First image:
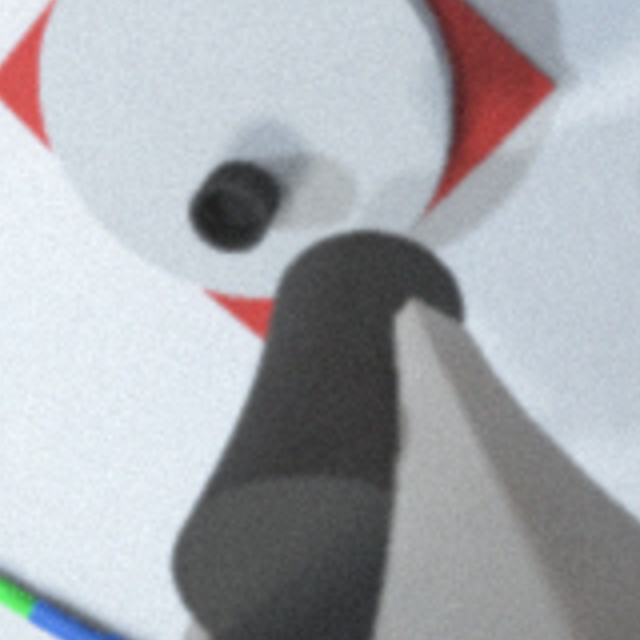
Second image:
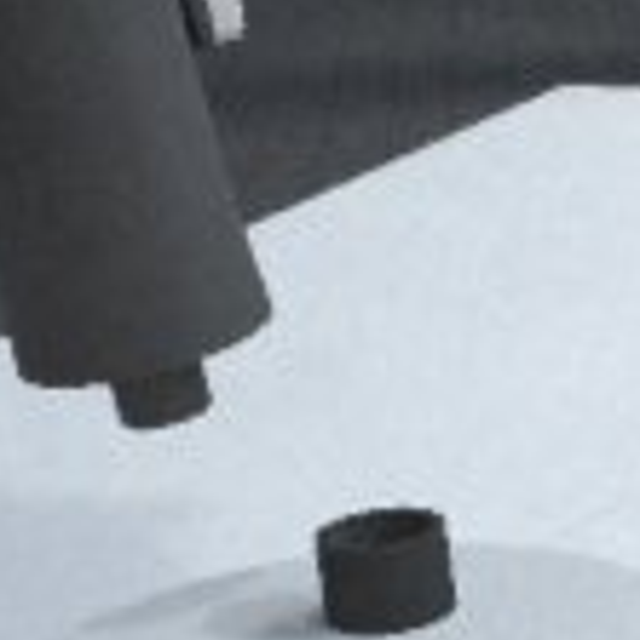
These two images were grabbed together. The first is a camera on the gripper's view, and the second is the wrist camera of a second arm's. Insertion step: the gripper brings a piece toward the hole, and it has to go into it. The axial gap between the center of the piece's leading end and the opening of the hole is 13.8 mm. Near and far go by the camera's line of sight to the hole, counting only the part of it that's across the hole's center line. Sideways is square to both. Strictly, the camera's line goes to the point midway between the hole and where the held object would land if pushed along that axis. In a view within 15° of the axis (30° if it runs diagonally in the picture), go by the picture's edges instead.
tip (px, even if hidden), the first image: (372, 290)
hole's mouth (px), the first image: (227, 218)
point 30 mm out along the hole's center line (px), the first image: (181, 290)
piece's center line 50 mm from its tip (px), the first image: (348, 439)
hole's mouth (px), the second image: (379, 528)
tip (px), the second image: (167, 413)
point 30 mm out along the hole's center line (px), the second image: (347, 302)
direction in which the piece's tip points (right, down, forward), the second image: [0.19, 0.90, 0.40]
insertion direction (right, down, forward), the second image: [0.10, 0.93, 0.34]
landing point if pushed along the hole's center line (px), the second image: (184, 510)
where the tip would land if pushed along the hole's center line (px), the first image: (381, 256)

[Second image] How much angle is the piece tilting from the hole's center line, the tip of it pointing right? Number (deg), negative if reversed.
+5.8

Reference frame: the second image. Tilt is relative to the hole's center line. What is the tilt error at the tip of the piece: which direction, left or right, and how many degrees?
Right, 5.8°

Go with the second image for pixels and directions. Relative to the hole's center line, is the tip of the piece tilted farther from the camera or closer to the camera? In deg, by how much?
farther, 2.8 degrees

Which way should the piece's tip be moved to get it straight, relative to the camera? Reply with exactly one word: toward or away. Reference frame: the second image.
toward

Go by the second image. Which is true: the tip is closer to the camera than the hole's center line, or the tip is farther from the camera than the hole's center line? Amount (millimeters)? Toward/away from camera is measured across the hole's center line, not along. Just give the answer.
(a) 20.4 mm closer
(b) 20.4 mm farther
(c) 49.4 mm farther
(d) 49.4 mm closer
b

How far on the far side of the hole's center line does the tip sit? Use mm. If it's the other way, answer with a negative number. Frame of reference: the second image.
+20.4

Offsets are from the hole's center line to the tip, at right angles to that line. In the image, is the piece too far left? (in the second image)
Yes

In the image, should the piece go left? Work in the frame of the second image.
No

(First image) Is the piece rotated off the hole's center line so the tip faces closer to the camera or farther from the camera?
farther
